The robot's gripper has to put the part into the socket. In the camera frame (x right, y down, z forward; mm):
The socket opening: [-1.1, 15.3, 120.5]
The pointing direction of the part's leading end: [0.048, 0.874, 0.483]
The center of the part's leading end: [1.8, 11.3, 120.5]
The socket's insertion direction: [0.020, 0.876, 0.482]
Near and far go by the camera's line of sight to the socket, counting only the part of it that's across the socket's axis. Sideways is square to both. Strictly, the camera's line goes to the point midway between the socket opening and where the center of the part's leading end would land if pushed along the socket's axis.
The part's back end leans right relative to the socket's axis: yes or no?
No

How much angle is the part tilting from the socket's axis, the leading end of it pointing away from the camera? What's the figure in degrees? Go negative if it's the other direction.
0

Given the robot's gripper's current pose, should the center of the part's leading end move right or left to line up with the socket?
Left

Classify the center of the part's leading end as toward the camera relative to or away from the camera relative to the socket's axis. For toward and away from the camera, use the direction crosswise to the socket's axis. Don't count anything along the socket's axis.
Away
